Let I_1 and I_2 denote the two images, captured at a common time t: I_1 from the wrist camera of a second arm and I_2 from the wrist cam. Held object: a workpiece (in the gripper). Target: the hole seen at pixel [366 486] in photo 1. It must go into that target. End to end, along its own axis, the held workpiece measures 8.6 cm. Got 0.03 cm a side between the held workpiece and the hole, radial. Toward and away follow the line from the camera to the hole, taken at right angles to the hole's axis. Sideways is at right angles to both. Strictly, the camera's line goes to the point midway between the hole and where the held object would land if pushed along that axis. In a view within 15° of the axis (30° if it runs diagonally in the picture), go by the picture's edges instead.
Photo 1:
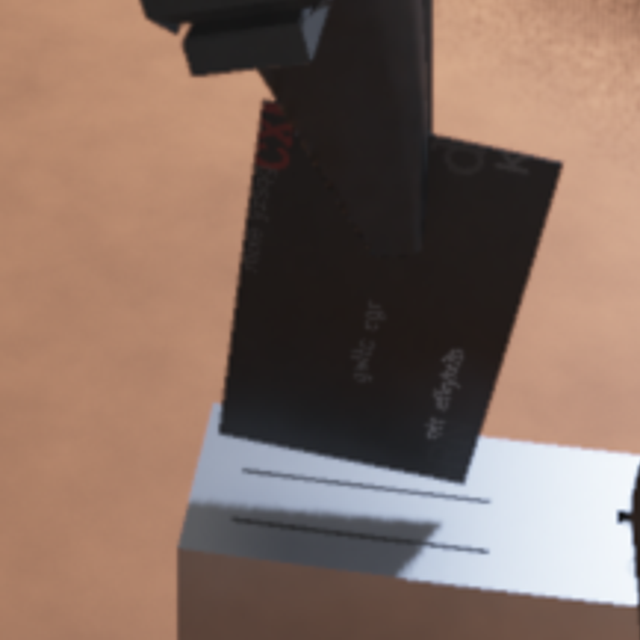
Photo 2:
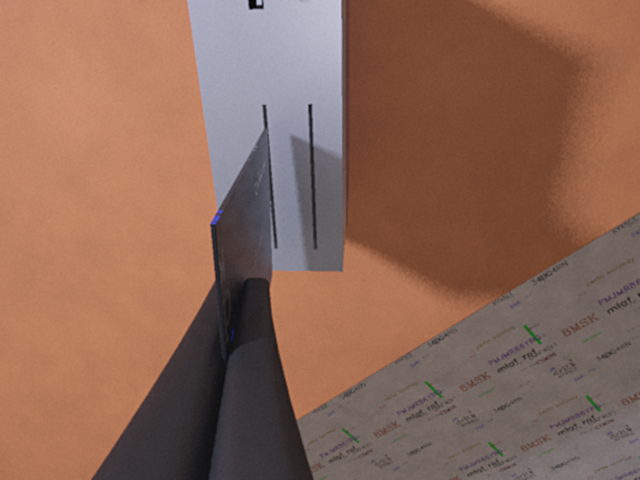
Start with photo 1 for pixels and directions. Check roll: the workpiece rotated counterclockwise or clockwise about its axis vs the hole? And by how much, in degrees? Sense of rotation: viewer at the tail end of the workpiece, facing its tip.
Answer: 2° clockwise
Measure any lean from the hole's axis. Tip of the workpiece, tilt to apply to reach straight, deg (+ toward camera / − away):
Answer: 5°
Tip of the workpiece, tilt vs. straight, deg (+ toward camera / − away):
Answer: -5°
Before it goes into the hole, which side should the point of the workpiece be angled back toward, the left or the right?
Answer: It should be angled back toward the right.
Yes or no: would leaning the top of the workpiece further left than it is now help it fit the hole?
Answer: yes
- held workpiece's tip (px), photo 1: (341, 459)
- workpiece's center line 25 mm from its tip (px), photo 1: (359, 377)
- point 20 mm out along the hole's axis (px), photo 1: (375, 416)
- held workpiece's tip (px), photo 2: (269, 205)
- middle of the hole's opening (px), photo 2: (270, 182)
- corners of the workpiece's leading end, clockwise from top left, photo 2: (265, 131), (267, 131), (272, 270), (270, 270)
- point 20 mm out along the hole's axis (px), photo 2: (259, 204)
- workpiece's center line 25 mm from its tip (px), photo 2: (261, 233)
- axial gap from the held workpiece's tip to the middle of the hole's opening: 7.1 mm
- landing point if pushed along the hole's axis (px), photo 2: (272, 197)
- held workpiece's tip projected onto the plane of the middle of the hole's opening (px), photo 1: (338, 483)
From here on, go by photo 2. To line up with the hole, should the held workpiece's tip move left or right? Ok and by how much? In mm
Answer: 3.0 mm left
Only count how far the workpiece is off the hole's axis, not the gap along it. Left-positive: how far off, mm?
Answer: -3.0 mm
